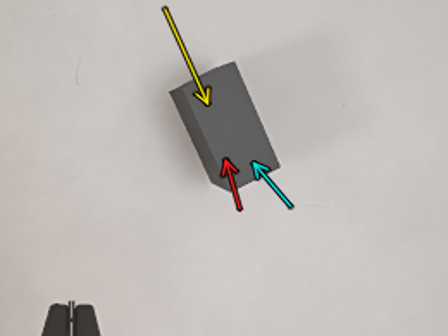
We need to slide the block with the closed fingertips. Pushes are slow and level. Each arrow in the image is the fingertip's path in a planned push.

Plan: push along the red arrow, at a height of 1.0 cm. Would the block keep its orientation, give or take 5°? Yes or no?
Yes
